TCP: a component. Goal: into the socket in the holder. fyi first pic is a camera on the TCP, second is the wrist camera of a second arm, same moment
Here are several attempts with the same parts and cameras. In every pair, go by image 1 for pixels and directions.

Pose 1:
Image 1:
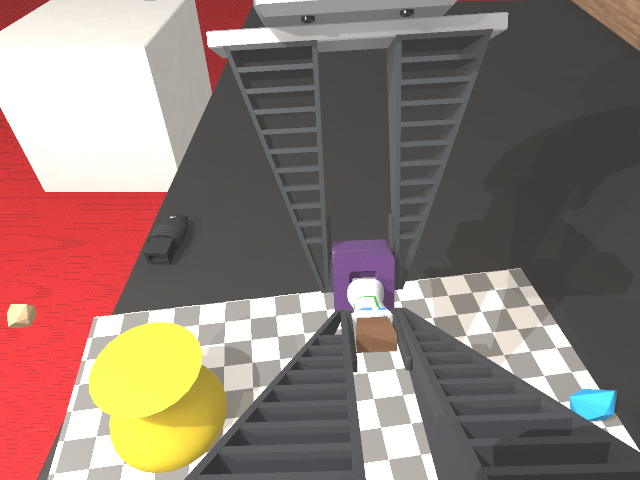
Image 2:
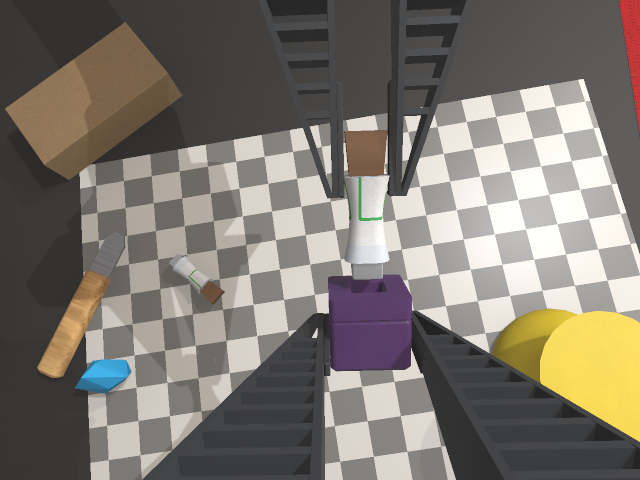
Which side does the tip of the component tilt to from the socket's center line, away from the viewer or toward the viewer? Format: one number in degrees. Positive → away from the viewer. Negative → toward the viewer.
0
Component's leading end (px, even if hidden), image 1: (364, 288)
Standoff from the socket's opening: 3.9 mm

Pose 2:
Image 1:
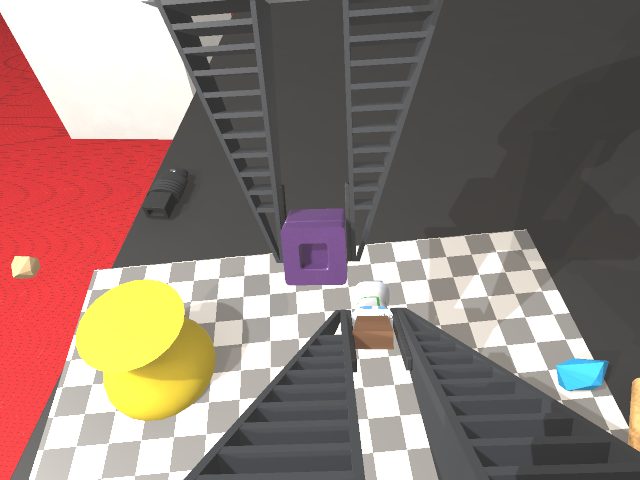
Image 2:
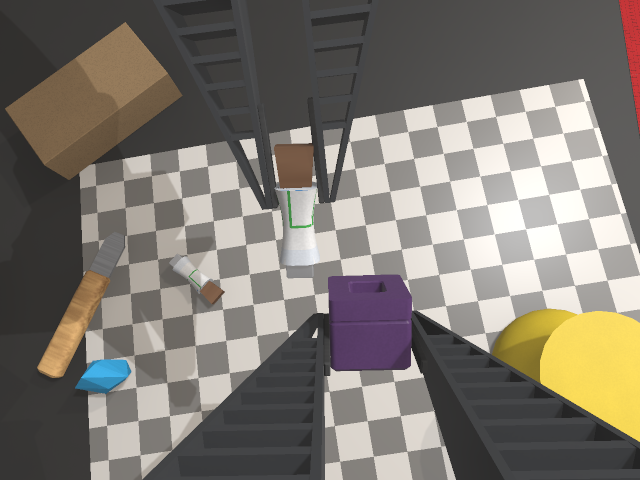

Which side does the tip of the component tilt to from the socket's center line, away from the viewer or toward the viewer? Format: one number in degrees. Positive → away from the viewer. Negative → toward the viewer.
10
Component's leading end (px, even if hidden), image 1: (371, 291)
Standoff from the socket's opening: 0.9 mm

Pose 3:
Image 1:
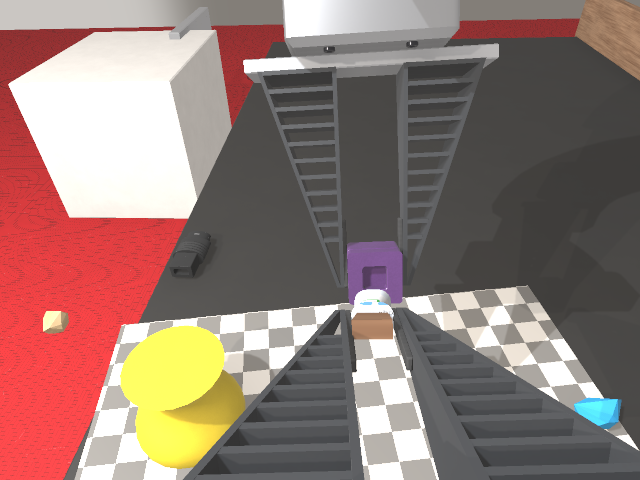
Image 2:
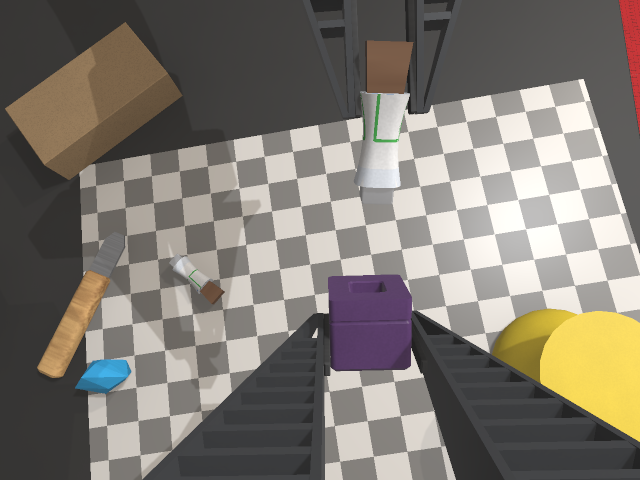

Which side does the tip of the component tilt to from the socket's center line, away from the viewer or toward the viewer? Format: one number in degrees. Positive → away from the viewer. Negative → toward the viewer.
10
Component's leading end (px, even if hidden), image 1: (372, 302)
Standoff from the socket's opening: 28.0 mm

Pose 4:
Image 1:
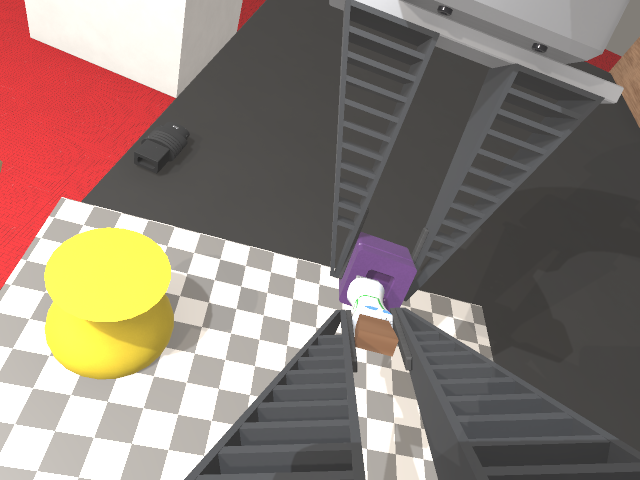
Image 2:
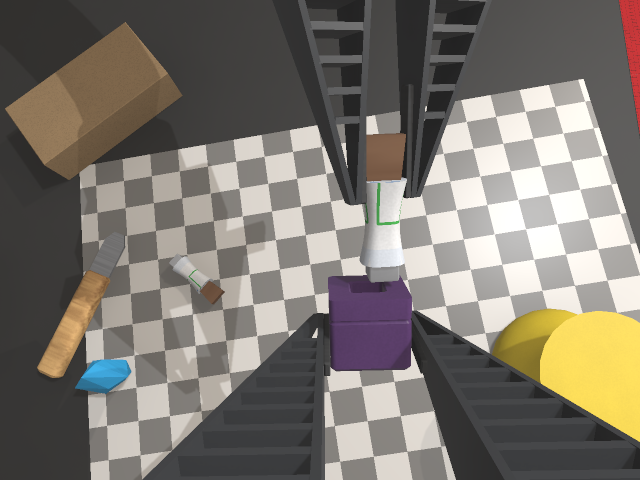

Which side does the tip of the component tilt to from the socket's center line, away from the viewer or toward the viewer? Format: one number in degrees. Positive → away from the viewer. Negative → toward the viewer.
4
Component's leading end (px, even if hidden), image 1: (364, 288)
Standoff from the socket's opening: 2.7 mm

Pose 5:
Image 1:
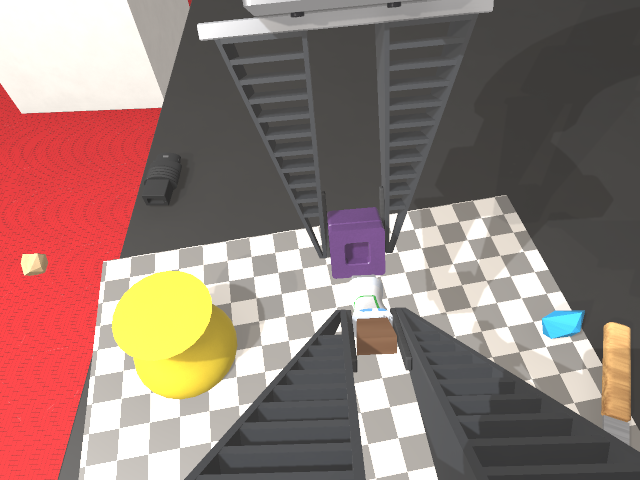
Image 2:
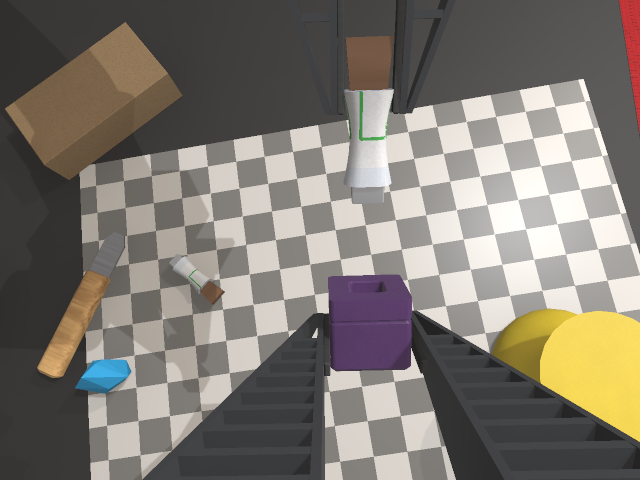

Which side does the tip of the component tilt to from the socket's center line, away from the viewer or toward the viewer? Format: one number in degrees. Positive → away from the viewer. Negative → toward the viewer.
9
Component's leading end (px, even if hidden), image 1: (363, 285)
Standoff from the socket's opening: 28.6 mm
